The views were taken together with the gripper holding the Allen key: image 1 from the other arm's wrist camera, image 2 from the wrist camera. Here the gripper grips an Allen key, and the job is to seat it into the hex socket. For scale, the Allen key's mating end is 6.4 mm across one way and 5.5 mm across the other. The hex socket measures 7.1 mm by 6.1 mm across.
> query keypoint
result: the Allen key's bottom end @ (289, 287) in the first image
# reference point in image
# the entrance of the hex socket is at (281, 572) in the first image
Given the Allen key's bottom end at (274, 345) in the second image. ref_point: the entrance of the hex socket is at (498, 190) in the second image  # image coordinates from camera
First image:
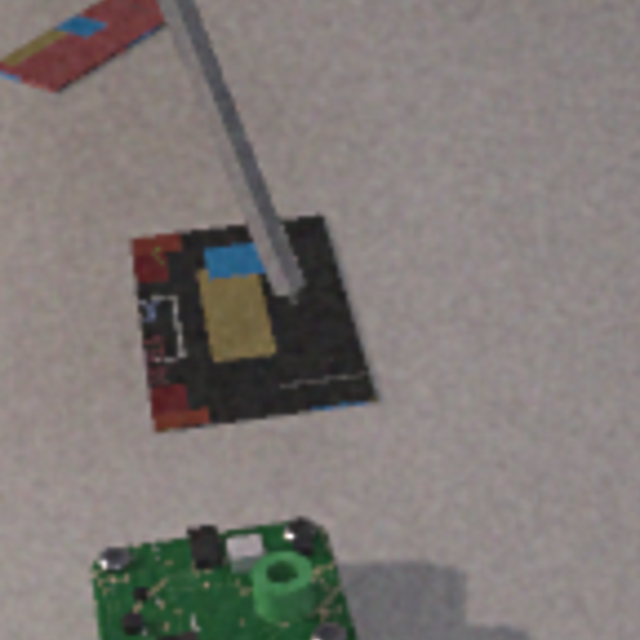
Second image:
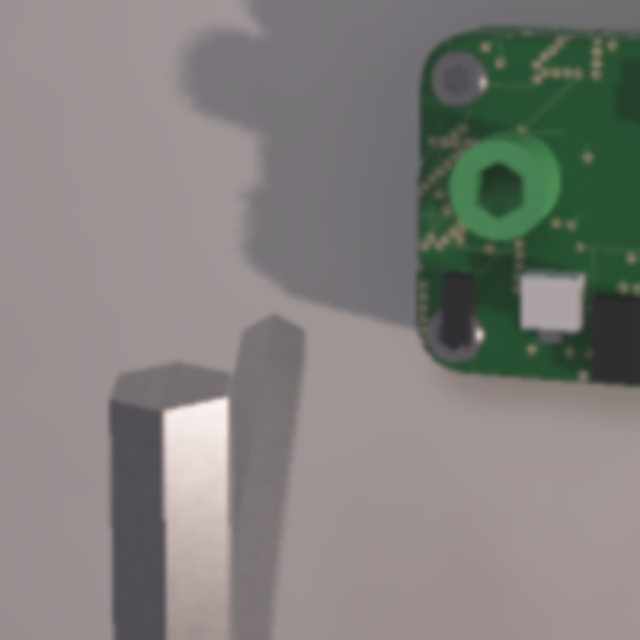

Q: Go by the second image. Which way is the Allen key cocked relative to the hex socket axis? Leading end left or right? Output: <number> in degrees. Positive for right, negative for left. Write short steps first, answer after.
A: Leading end at (274, 345)
30 mm back along its center line: (250, 490)
If it were straight, that would be at (148, 440)
The difference has a component of 96.4 px right
At about 12.68 px/mm, that's 96.4 / 12.68 = 7.6 mm
Its tail end leans asin(7.6 / 30) = 15° that way, so its leading end points left
Final answer: -15
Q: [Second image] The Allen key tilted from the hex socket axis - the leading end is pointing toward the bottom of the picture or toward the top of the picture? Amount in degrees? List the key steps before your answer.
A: Leading end at (274, 345)
30 mm back along its center line: (250, 490)
If it were straight, that would be at (148, 440)
The difference has a component of 48.1 px toward the bottom of the picture
At about 13.34 px/mm, that's 48.1 / 13.34 = 3.6 mm
Its tail end leans asin(3.6 / 30) = 7° that way, so its leading end points toward the top of the picture
Final answer: up, 7 degrees
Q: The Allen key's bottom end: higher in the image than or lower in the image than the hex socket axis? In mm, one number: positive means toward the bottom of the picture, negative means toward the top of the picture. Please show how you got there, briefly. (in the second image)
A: Leading end at (274, 345), hex socket at (498, 190)
Gap along the axis ≈ 64.6 mm
Pushed straight in, it lands at (442, 219)
Its miss has a component of 31.2 px toward the bottom of the picture
Scale that way ≈ 8.33 px/mm
Offset = 31.2 / 8.33 = 3.7 mm
Final answer: 3.7
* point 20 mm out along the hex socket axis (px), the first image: (273, 496)
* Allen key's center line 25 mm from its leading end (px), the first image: (241, 167)
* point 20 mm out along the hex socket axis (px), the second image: (460, 219)
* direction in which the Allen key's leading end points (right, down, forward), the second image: [-0.03, -0.13, 0.99]
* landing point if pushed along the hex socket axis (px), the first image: (312, 553)
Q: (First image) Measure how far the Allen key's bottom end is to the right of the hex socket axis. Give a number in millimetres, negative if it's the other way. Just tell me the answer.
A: 6.3
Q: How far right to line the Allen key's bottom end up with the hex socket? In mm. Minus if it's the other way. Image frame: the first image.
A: -6.3
